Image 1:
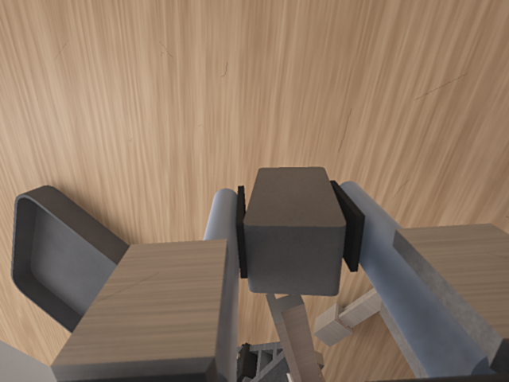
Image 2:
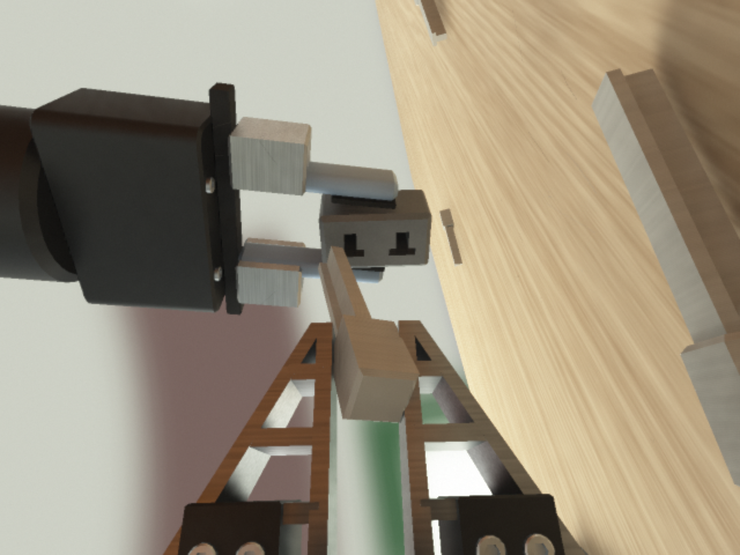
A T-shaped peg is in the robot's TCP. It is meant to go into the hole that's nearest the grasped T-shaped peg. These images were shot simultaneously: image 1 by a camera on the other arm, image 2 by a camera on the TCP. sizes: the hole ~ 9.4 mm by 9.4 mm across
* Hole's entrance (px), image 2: [350, 245]
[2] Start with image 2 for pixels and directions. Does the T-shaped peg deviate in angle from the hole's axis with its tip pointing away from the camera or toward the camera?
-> Away
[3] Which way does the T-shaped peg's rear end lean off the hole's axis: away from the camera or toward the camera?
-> Toward
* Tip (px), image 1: [285, 302]
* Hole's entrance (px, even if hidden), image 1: [291, 271]
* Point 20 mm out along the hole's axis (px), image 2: [350, 279]
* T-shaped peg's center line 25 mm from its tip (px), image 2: [345, 292]
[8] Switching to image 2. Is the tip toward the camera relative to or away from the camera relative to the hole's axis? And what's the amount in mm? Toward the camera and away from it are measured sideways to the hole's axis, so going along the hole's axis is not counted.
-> 2 mm away
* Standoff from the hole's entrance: 6 mm
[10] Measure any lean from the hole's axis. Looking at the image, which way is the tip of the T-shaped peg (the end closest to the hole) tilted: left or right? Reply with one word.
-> left
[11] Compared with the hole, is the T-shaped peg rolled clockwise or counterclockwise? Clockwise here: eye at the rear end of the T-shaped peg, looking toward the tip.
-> Clockwise
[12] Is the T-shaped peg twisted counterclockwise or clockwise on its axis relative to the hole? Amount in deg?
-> 18° clockwise
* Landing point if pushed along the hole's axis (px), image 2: [334, 249]
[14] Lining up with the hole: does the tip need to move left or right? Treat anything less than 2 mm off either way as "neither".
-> Right
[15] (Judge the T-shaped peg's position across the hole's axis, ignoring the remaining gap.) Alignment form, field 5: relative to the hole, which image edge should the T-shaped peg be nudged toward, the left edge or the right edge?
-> Right edge
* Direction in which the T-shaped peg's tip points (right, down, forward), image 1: [-0.23, -0.81, -0.53]
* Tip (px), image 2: [333, 259]
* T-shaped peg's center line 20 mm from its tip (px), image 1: [296, 342]
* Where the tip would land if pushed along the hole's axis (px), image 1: [285, 285]
